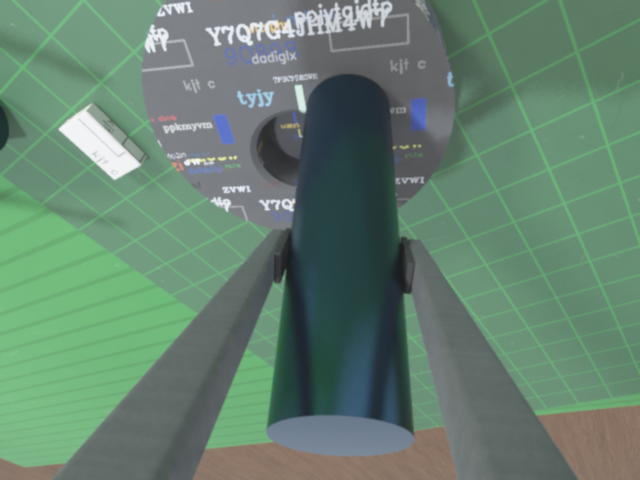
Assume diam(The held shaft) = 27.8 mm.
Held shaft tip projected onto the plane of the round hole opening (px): (348, 109)
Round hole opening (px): (300, 155)
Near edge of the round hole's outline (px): (305, 115)
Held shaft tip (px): (347, 112)

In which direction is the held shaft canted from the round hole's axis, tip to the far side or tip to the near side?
Near side

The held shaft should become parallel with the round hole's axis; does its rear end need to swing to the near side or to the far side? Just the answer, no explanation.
Near side
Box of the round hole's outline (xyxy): [255, 115, 345, 190]

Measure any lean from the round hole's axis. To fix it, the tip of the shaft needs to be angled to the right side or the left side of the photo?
It needs to be angled to the right side.

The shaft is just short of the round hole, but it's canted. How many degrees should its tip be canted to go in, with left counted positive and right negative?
-4°
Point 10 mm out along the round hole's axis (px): (296, 172)
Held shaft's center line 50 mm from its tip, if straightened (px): (336, 213)

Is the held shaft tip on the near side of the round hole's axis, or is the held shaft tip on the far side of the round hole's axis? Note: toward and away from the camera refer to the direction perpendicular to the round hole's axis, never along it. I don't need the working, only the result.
Near side
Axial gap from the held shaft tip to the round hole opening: 1.8 mm
